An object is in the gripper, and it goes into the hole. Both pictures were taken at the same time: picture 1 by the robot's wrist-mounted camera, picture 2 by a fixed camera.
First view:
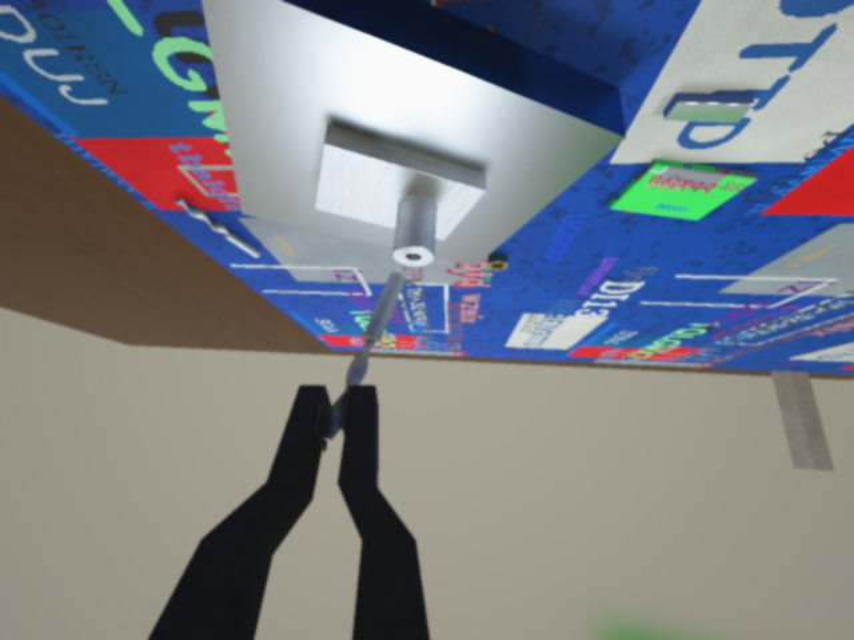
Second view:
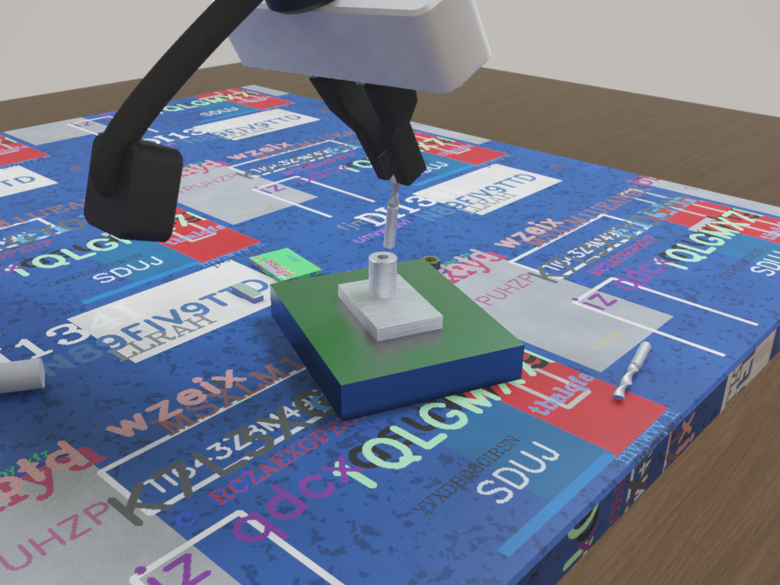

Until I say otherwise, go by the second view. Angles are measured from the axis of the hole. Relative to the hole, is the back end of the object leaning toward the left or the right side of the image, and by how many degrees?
Toward the right side, 4 degrees

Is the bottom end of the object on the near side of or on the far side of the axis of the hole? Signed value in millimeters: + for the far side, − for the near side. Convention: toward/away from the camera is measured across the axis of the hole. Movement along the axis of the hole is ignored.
-4.1

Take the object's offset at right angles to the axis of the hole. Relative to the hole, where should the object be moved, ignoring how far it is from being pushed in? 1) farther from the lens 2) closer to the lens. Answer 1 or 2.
1

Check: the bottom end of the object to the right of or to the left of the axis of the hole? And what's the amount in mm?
right, 3.4 mm

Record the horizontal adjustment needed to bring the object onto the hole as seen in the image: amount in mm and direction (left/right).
3.4 mm left

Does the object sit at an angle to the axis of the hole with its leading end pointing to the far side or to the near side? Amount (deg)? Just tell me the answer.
far side, 16 degrees

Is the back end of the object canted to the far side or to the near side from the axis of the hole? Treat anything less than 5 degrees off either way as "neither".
near side
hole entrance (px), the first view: (413, 257)
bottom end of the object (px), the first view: (398, 275)
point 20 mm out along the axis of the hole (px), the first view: (409, 304)
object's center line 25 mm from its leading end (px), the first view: (374, 331)
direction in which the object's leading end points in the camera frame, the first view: [0.32, -0.84, 0.43]
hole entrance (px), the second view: (382, 256)
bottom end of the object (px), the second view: (388, 246)
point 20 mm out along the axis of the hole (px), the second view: (383, 224)
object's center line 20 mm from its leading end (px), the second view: (391, 218)
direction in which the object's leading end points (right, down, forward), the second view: [-0.08, 0.73, 0.68]
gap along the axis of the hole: 8.7 mm
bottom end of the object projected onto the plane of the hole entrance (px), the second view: (388, 259)
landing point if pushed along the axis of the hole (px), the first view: (400, 255)
